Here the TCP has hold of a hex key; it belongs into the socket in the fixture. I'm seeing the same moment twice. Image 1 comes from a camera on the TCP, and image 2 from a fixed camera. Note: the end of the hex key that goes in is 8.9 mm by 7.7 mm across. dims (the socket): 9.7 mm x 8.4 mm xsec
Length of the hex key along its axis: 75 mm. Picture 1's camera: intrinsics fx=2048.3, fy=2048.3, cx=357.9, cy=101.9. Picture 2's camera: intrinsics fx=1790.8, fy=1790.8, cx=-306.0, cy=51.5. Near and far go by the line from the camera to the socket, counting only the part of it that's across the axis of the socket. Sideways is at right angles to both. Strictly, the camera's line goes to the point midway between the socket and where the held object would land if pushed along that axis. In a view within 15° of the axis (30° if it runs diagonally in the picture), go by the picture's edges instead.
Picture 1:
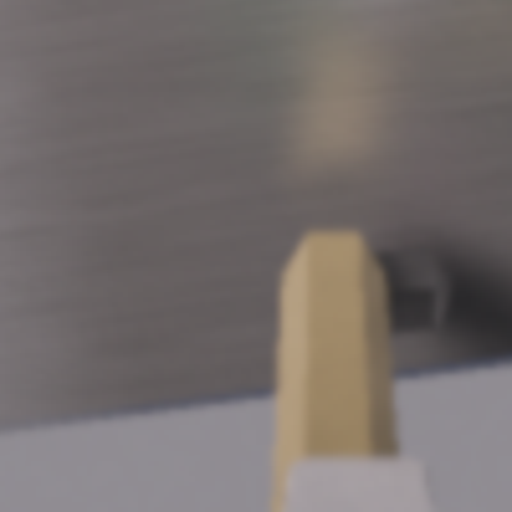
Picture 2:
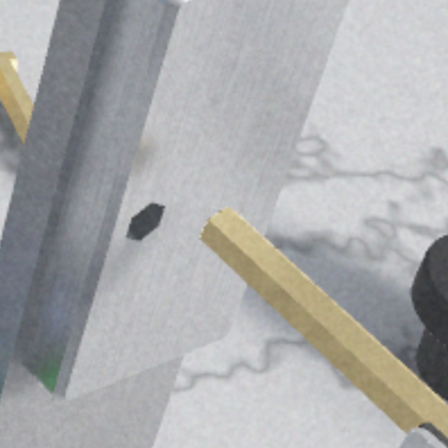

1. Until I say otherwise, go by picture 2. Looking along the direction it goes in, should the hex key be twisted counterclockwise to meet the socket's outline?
Yes.
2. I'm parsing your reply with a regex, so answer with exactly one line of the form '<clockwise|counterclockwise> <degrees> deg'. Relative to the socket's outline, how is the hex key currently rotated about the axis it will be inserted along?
clockwise 9 deg
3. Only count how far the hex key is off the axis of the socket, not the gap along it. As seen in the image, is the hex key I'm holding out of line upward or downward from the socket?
upward
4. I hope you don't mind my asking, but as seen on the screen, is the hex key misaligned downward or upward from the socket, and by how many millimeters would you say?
Upward, 8.4 mm
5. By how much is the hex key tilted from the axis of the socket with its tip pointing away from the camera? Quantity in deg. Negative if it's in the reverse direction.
-1
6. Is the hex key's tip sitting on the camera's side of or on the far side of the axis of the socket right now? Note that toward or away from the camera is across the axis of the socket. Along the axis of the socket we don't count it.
Far side
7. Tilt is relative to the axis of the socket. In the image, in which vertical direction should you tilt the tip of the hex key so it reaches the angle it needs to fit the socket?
Down
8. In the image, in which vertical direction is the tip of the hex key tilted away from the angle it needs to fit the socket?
Up
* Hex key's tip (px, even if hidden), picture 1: (333, 272)
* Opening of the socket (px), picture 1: (403, 291)
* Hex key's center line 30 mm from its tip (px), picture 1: (336, 419)
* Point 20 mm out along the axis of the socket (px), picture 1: (404, 379)
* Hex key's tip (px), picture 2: (216, 223)
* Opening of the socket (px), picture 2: (145, 221)
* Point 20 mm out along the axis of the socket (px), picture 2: (219, 289)
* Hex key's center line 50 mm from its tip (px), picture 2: (423, 416)
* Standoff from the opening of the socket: 10.2 mm
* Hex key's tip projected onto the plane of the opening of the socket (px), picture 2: (178, 190)
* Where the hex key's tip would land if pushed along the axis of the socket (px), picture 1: (337, 233)
